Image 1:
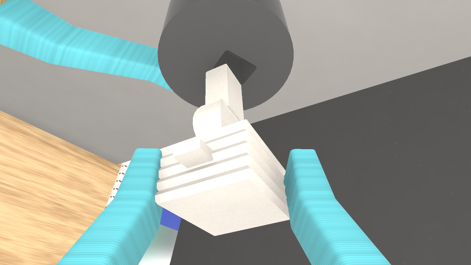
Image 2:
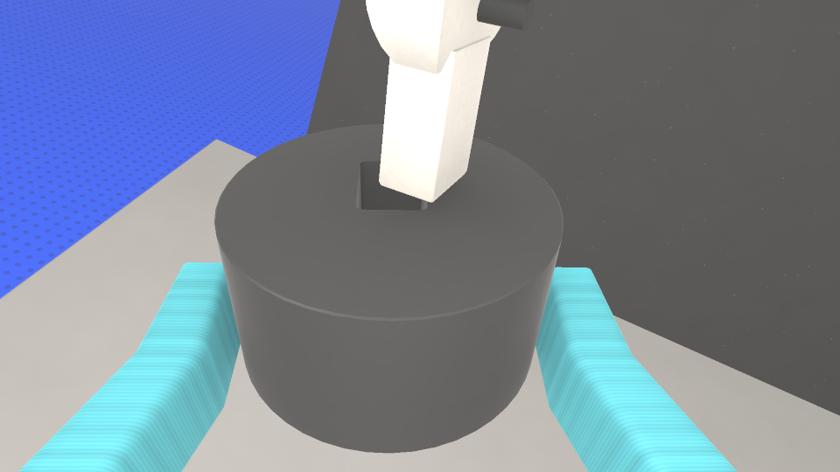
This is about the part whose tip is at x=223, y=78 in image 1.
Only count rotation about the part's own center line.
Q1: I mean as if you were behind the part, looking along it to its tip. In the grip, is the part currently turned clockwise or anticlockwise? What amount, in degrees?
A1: 28.1° anticlockwise
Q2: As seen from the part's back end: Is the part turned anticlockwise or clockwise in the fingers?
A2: anticlockwise
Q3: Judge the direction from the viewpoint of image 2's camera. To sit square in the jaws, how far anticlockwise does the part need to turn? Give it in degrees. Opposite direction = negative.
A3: -28.1
